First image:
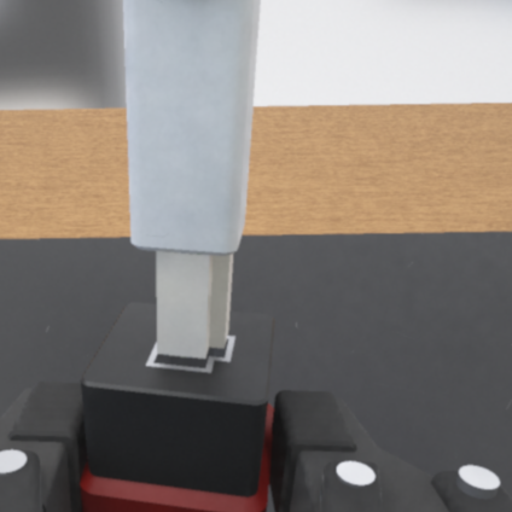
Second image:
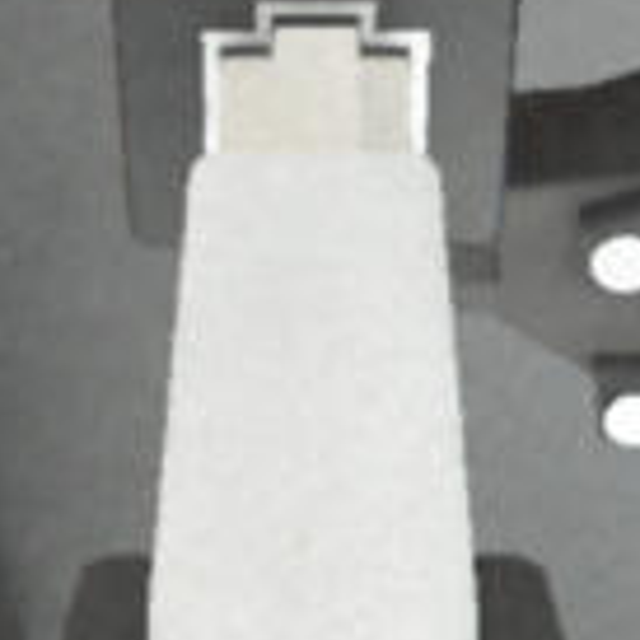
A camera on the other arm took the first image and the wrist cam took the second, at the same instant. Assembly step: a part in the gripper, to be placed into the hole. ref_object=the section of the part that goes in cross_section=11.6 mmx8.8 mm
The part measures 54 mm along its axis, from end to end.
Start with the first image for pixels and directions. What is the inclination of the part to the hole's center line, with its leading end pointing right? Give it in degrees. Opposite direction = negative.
0
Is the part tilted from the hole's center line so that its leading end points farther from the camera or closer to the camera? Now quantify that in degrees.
0 deg
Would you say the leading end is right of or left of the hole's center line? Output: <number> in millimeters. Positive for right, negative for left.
+0.2
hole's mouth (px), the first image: x=186, y=344
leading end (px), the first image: x=188, y=337
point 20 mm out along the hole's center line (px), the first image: x=189, y=207
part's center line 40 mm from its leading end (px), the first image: x=195, y=11
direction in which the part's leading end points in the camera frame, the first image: [-0.02, 0.86, 0.51]
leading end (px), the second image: x=315, y=100
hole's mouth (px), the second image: x=315, y=93
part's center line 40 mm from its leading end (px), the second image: x=313, y=561
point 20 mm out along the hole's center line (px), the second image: x=316, y=286
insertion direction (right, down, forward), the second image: [0.00, -0.61, 0.80]
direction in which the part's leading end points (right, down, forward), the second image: [0.00, -0.61, 0.80]
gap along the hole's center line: 1.2 mm
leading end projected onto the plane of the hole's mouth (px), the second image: x=315, y=91
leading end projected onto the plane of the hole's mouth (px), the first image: x=188, y=344
